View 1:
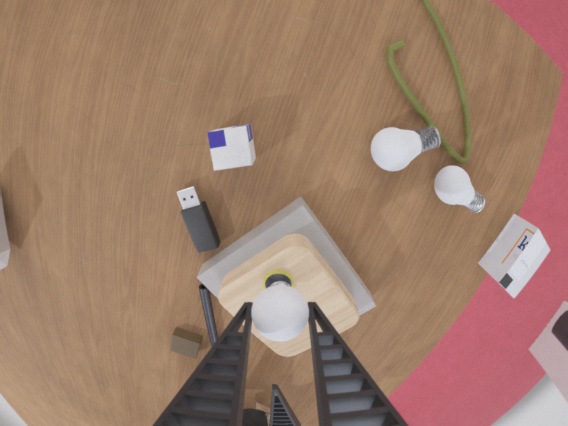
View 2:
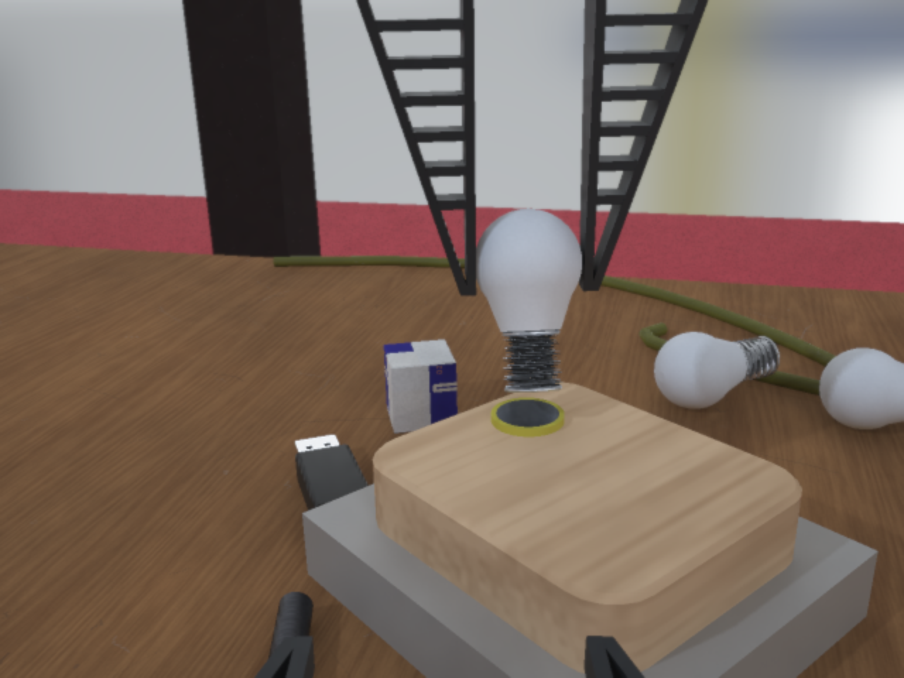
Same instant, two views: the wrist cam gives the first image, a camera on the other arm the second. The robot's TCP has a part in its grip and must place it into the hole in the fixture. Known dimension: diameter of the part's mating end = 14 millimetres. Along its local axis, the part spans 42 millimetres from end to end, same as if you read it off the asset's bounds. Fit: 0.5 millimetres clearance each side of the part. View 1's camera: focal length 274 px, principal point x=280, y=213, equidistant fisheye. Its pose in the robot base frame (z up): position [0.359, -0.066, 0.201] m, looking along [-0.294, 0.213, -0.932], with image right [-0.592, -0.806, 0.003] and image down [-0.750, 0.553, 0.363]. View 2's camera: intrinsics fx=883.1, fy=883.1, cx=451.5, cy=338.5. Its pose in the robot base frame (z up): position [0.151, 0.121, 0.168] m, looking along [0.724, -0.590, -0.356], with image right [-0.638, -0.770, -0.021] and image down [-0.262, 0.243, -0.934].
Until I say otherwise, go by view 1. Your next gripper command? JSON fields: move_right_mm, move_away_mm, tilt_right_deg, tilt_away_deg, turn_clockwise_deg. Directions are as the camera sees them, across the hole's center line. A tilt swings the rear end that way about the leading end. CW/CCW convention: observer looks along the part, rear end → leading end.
{"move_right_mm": -1.1, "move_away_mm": -1.1, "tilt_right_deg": 0, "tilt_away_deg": 20, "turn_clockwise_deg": 0}
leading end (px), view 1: x=280, y=292
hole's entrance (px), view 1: x=278, y=284
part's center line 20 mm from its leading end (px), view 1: x=280, y=305
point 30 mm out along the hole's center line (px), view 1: x=278, y=321
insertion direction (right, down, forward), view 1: [0.00, -0.36, 0.93]
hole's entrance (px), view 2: x=527, y=412
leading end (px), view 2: x=533, y=390
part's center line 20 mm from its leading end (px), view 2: x=529, y=304
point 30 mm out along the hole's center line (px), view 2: x=528, y=291
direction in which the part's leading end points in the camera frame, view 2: [0.04, 1.00, 0.01]
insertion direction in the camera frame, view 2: [0.02, 0.93, 0.36]
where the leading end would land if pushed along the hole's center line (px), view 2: x=533, y=414
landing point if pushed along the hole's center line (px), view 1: x=280, y=286
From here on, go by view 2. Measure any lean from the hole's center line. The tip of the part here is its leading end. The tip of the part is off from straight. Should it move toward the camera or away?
away
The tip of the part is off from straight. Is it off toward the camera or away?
toward
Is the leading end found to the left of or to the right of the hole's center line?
right
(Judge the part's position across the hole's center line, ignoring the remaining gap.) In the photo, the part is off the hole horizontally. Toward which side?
The right side
